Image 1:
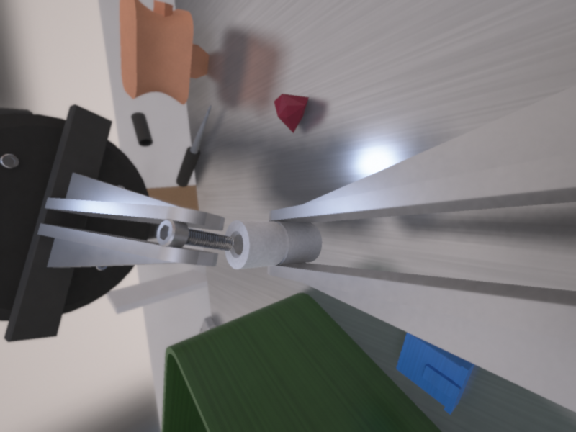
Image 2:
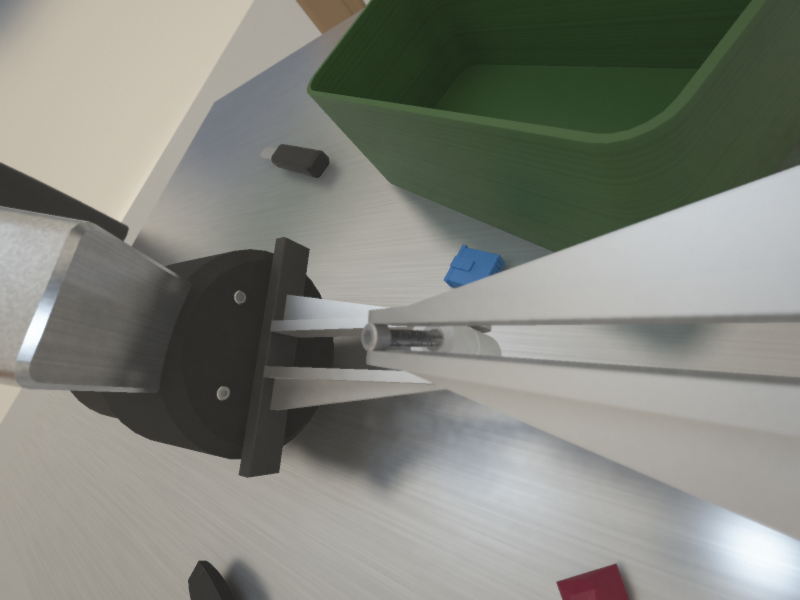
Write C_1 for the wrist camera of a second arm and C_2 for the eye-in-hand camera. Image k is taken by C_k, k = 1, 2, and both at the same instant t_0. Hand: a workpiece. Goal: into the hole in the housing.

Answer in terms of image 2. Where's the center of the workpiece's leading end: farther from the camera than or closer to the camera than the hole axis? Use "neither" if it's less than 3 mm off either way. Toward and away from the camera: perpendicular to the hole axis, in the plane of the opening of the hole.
neither

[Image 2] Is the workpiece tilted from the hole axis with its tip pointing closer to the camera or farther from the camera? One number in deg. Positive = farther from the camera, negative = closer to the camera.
-13.2

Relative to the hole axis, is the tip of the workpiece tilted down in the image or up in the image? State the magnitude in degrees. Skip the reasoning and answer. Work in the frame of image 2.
up, 13.3 deg

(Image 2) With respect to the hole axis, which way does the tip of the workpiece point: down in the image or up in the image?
up
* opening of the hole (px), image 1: (236, 244)
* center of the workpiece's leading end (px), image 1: (229, 243)
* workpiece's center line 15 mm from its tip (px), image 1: (183, 235)
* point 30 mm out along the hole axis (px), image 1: (103, 249)
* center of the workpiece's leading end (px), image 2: (438, 339)
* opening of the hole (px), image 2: (431, 339)
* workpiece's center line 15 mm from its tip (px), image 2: (386, 337)
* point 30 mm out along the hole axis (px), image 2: (345, 309)
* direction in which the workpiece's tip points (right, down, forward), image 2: [0.81, 0.08, 0.58]
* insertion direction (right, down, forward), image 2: [0.61, 0.26, 0.75]
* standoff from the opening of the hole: 0.7 mm
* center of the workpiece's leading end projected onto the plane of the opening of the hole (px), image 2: (439, 339)
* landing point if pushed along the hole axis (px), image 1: (231, 243)

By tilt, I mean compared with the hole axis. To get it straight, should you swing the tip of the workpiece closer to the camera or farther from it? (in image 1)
closer

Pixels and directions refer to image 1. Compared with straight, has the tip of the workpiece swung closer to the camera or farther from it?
farther
